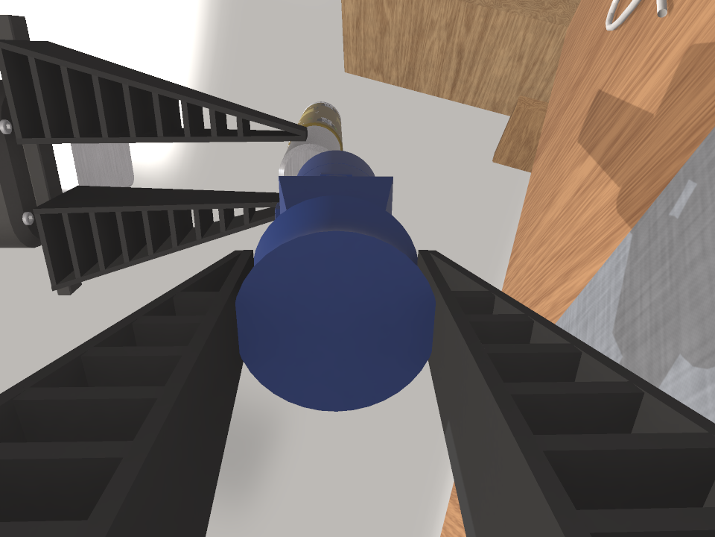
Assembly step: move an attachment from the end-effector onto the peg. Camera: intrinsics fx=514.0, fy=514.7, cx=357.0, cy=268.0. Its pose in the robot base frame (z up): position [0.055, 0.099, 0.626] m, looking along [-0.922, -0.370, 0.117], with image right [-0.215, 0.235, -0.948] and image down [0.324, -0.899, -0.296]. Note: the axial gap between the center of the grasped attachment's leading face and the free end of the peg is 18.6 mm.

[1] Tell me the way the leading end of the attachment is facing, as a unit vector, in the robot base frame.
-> [-0.97, 0.00, 0.26]
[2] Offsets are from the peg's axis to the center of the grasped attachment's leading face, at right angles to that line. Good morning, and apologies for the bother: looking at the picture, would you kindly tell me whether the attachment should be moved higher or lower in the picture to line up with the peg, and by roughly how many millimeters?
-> Higher, by 1.4 mm
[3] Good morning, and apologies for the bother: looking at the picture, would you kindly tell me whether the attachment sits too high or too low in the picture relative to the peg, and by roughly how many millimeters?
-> Too low, by 1.4 mm
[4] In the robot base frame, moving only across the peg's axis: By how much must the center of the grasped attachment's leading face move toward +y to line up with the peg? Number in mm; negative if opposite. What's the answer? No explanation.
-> -1.0
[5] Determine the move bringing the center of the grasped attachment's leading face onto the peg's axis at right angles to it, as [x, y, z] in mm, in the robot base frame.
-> [2.5, -1.0, 9.5]
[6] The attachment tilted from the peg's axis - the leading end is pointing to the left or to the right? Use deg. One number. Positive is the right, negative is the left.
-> 0.0
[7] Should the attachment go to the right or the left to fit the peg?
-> It should go to the left.
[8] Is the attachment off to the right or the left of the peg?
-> It's off to the right.
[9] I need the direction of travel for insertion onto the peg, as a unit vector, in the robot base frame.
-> [-0.97, 0.00, 0.26]
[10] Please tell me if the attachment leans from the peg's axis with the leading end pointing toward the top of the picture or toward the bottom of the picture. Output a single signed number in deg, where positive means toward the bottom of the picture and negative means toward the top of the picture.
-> 0.0
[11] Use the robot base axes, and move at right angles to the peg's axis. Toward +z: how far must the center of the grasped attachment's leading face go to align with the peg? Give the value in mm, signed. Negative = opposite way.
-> 9.5
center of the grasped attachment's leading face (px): [336, 192]
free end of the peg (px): [310, 176]
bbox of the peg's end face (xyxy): [283, 150, 336, 202]
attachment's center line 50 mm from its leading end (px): [336, 242]
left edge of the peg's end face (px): [283, 177]
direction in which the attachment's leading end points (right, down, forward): [-0.04, -0.39, 0.92]
